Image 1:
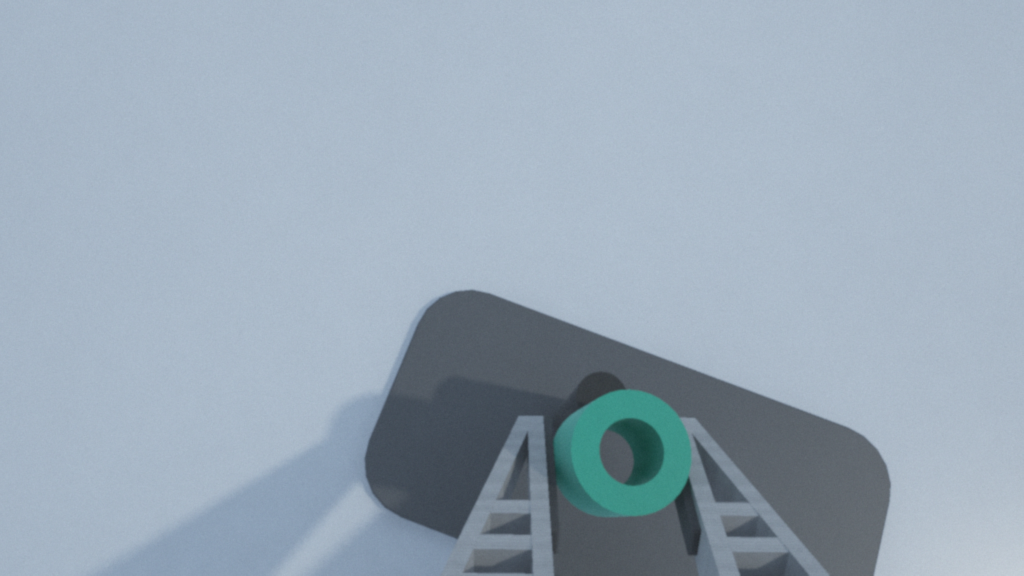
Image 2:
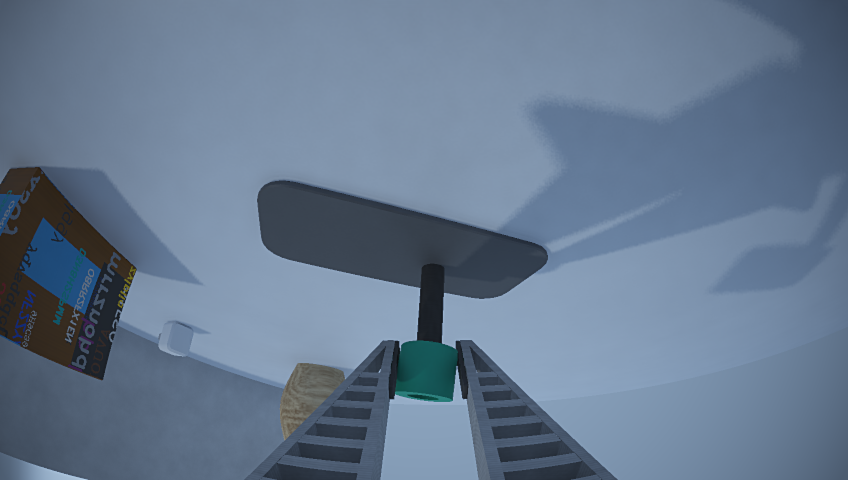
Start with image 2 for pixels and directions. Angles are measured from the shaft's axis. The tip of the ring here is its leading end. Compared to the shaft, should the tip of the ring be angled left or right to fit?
Left.
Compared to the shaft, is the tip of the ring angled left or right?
Right.
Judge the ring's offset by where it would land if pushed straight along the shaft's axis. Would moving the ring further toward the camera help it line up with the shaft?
No
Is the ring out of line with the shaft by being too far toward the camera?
Yes
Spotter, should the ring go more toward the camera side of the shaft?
No
